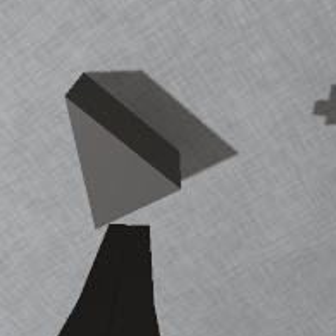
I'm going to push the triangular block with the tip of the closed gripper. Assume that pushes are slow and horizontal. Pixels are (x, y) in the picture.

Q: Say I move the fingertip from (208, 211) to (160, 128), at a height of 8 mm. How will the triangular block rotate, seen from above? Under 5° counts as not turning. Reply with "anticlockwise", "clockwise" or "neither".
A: anticlockwise
